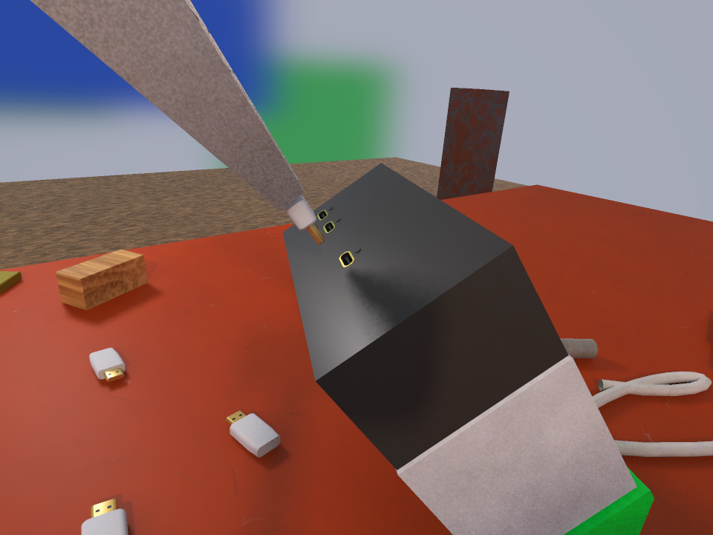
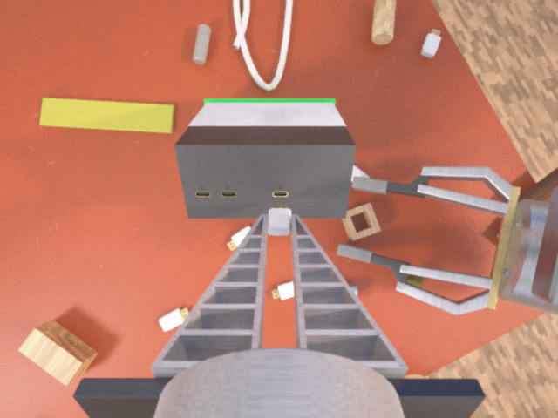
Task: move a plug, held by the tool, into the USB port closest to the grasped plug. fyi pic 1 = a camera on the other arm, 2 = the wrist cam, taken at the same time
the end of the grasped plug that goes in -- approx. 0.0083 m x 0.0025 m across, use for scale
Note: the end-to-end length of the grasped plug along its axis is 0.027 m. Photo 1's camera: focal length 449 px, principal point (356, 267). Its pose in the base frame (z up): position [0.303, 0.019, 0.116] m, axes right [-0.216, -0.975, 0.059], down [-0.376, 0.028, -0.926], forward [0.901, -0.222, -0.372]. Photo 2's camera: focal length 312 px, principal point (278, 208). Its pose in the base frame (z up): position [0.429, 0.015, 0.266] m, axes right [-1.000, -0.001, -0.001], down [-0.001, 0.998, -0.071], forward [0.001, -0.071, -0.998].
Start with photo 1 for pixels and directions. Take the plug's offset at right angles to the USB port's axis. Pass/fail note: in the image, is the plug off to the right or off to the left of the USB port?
Off to the left
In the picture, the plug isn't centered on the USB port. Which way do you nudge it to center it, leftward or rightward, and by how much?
Rightward, 3 mm
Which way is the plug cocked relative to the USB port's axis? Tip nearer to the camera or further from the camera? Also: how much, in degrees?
Nearer, 2 degrees
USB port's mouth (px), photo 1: (346, 258)
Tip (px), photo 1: (320, 239)
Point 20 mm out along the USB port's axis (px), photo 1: (309, 207)
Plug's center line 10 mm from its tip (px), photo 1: (300, 212)
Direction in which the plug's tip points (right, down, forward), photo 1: [0.53, 0.75, 0.40]
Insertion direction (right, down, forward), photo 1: [0.53, 0.73, 0.43]
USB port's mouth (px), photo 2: (280, 194)
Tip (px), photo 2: (280, 206)
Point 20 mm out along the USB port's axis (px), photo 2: (280, 210)
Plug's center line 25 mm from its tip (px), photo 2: (278, 229)
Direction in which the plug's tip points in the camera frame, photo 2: [0.04, -0.53, 0.85]
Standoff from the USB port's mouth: 10 mm
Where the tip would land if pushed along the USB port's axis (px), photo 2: (280, 197)
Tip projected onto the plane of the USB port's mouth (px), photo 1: (339, 264)
